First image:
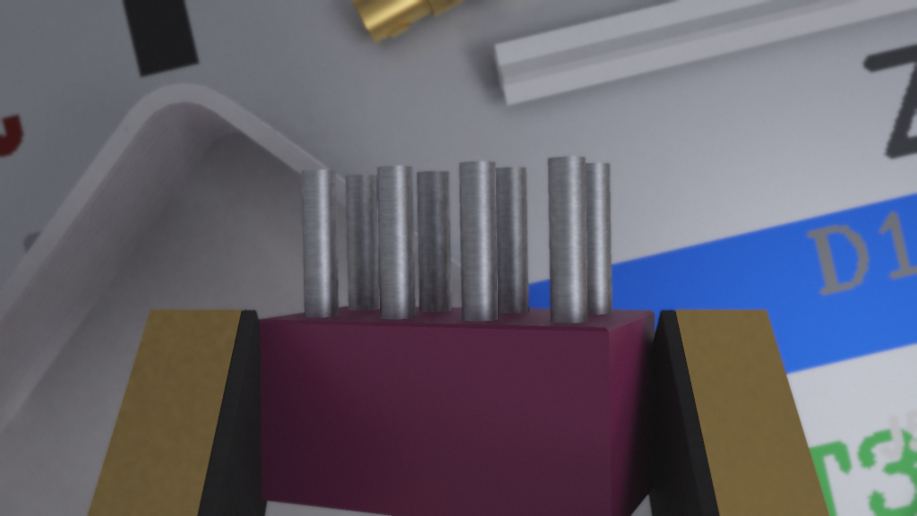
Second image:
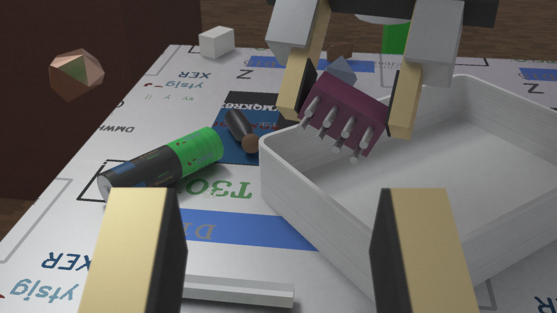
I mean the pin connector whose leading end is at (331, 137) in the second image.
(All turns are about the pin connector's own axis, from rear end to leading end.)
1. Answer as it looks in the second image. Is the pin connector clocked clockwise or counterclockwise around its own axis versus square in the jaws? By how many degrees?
24° clockwise
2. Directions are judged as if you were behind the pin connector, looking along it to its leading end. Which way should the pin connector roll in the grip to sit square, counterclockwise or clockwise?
Clockwise
